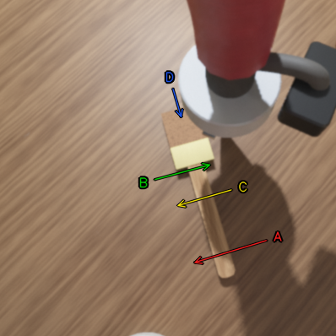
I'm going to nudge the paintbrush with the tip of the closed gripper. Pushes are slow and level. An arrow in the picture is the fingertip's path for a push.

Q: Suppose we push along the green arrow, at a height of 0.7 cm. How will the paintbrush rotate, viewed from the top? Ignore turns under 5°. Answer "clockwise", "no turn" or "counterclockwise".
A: clockwise
